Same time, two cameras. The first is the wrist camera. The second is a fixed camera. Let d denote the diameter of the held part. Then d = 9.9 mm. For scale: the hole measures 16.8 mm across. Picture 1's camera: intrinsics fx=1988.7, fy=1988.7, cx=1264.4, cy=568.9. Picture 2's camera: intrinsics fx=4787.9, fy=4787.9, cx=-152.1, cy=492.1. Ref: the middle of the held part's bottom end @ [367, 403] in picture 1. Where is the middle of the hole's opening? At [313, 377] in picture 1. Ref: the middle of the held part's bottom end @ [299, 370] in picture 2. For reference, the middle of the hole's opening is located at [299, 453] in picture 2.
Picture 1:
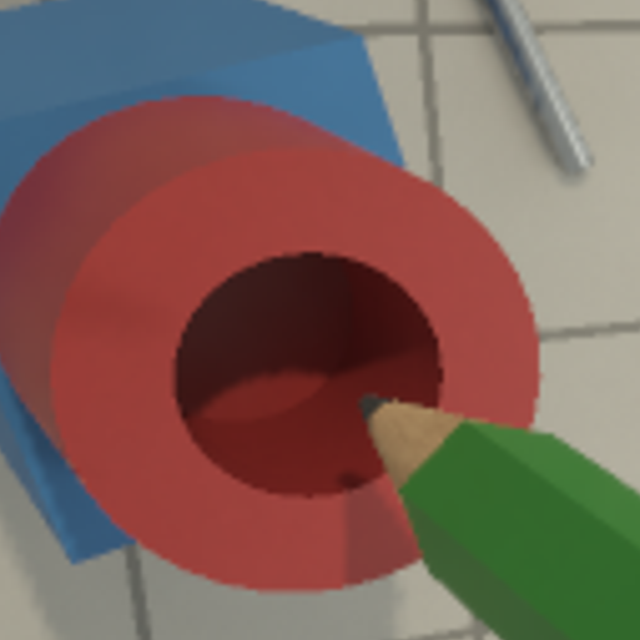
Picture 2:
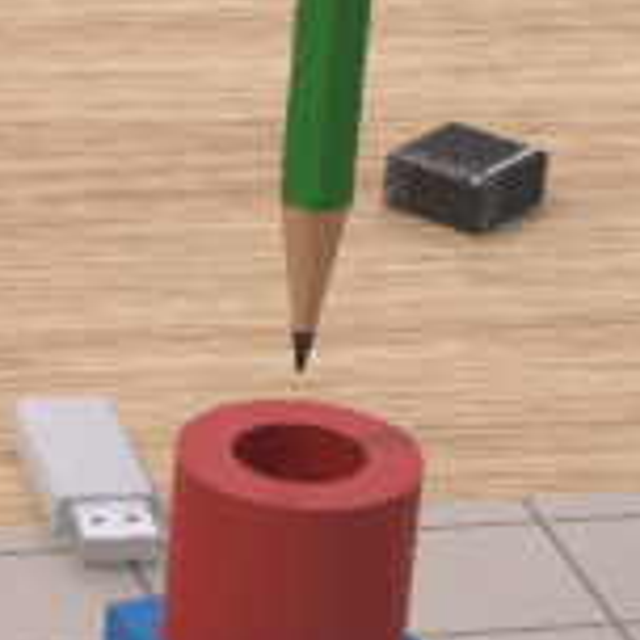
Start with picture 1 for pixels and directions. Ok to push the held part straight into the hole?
Yes. It's lined up and straight, so push it straight in.
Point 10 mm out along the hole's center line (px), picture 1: [357, 413]
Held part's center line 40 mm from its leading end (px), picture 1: [611, 598]
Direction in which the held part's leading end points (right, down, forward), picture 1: [-0.62, -0.30, 0.72]
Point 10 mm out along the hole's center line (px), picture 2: [307, 379]
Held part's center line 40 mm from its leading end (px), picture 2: [328, 63]
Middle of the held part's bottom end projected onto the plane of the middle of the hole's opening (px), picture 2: [292, 451]
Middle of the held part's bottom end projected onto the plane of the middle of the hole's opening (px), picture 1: [318, 364]

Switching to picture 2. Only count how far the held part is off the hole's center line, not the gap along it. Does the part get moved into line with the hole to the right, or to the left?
right

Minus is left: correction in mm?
0.9 mm
